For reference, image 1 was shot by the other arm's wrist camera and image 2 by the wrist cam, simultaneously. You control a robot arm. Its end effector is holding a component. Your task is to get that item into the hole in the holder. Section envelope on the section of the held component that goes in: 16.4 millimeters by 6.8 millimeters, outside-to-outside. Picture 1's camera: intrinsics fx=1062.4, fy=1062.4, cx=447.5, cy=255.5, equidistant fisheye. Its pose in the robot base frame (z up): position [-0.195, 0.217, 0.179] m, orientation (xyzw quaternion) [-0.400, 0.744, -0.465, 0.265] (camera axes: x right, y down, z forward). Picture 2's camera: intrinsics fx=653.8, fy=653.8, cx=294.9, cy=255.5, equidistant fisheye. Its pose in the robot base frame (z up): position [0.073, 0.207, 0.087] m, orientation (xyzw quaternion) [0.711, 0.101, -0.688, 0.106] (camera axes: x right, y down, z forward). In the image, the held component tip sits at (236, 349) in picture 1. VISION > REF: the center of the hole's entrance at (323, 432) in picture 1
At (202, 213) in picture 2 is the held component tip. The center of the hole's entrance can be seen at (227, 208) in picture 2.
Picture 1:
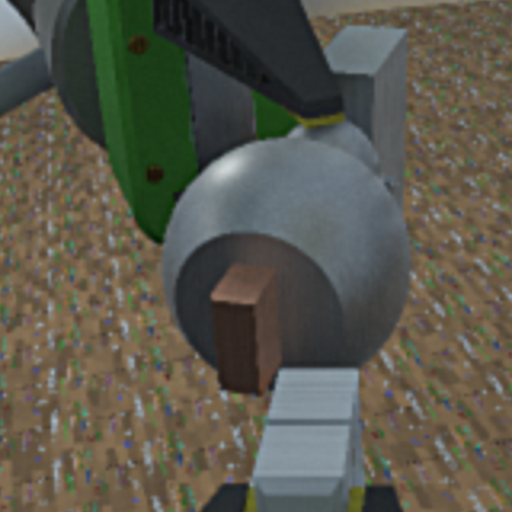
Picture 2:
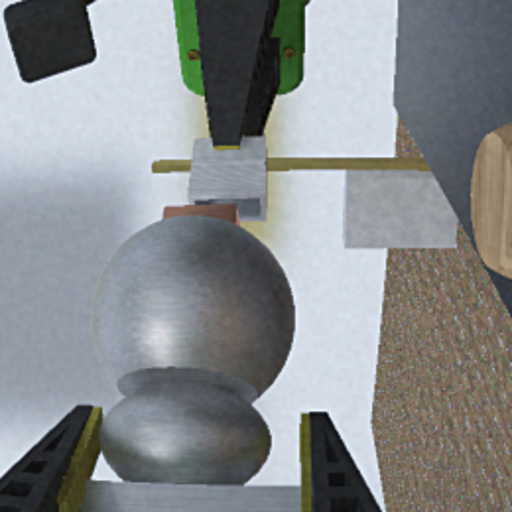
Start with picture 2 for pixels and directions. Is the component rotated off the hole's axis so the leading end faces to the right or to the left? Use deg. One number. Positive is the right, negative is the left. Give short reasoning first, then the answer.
Leading end at (202, 213)
50 mm back along its center line: (184, 432)
If it were straight, that would be at (186, 416)
The difference has a component of 2.9 px to the left
At about 5.46 px/mm, that's 2.9 / 5.46 = 0.5 mm
Its tail end leans asin(0.5 / 50) = 1° that way, so its leading end points to the right
Answer: 1
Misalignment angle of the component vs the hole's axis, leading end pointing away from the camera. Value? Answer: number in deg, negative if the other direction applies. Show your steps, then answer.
If it were straight, the component would be seen about 46° from end-on
It's seen about 55° from end-on
Its tail end leans 55 - 46 = 9° further from the camera, so its leading end points nearer to the camera
Answer: -9
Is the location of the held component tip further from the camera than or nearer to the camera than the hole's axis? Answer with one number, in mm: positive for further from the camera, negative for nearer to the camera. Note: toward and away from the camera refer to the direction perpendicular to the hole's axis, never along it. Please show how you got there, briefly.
Picture 2: leading end at (202, 213), hole at (227, 208)
Picture 1: leading end at (236, 349), hole at (323, 432)
Let g be the gap along the axis, d the offset away from picture 2's camera, and s the offset to the right in picture 2
s ≈ -5.9 mm
In picture 2 it looks 1.3 mm out along the axis: 0.71 g + 0.7 d + 0.02 s = 1.3
In picture 1 it looks -14.4 mm across the axis (right is positive): 0.94 d + 0.34 s = -14.4
Solving: g = 15.0 mm, d = -13.2 mm
Answer: -13.2
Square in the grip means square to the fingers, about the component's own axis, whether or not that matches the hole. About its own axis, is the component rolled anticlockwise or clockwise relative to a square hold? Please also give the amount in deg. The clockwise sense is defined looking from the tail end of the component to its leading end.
3° anticlockwise
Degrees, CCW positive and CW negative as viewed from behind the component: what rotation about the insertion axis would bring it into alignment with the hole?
-3°
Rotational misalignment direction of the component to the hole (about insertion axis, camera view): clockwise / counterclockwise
counterclockwise
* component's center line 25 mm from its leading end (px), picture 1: (285, 268)
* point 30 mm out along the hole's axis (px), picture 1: (342, 323)
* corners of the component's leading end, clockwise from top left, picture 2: (165, 205), (235, 203), (238, 220), (171, 222)
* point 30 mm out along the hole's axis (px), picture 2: (222, 304)
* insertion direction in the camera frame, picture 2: [-0.03, -0.76, 0.65]
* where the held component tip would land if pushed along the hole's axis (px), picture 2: (206, 168)
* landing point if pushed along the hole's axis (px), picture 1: (216, 406)
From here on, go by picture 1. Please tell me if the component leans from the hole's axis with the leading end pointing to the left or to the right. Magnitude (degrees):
8° left
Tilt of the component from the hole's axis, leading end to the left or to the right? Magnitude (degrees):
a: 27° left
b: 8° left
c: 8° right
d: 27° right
b
